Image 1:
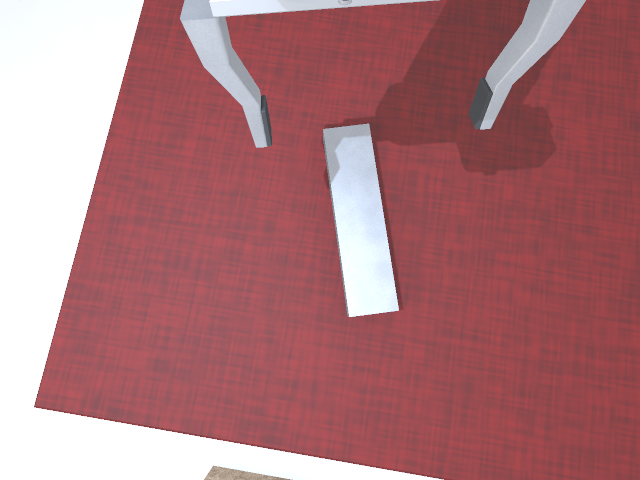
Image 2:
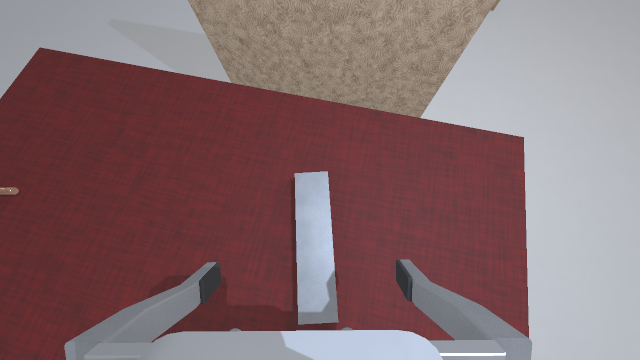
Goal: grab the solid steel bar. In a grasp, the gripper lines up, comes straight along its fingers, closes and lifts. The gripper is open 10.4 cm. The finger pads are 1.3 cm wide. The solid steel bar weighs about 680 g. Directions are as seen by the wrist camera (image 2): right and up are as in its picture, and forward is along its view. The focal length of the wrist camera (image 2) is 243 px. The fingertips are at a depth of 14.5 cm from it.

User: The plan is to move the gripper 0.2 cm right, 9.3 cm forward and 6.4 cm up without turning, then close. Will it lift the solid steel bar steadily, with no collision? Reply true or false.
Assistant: false

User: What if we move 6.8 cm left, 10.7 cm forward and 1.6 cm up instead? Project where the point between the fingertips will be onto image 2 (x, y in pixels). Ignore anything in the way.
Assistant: (247, 217)

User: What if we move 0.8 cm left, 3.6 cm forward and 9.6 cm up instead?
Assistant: (298, 123)

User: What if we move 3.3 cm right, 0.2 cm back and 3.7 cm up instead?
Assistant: (362, 209)

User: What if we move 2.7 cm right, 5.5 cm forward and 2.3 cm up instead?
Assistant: (344, 217)
